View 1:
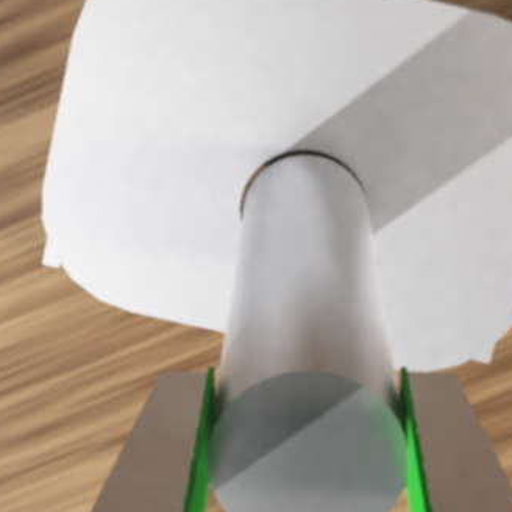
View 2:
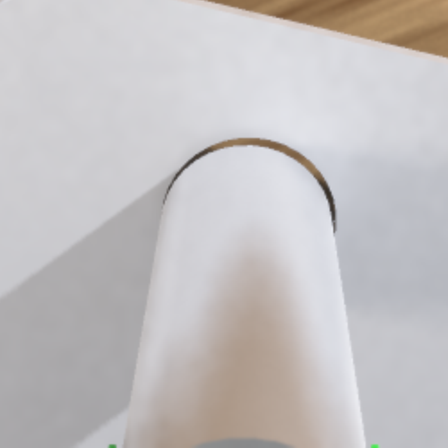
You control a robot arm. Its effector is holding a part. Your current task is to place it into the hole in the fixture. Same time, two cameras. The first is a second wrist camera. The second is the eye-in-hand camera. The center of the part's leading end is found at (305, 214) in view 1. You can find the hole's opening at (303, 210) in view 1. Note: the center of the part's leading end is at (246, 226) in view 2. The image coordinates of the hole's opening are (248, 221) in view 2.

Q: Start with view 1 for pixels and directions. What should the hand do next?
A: It's lined up and straight, so guide it straight in.
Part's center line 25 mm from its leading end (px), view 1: (306, 281)
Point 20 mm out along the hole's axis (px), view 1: (303, 261)
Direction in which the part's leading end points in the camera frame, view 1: [-0.01, -0.20, 0.98]
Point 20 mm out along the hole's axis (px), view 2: (249, 290)
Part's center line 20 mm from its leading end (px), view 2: (245, 297)
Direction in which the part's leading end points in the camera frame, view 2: [0.01, -0.20, 0.98]
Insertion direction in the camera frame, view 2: [0.00, -0.20, 0.98]
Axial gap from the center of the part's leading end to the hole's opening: 1.8 mm
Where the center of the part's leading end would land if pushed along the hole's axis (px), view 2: (246, 221)
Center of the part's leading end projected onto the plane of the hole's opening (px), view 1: (305, 210)
